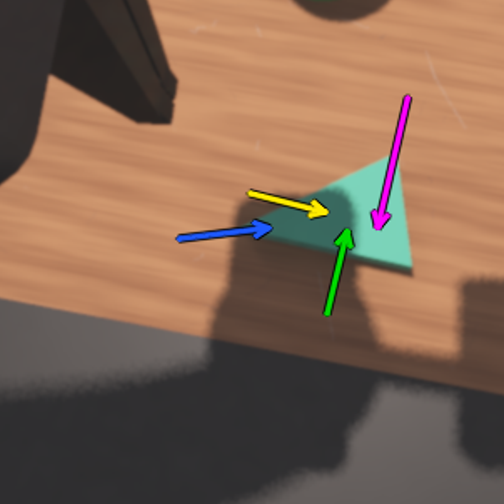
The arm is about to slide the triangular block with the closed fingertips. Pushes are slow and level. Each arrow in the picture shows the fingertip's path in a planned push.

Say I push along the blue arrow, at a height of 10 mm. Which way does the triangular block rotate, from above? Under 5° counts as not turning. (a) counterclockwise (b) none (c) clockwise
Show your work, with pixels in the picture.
The push goes from [179, 238] to [268, 227].
In the picture, it goes mostly right.
The center of mass is at [350, 218].
The push's line passes through the center of mass.
Pushing right, through the center of mass, slides it with almost no turn.
Answer: b
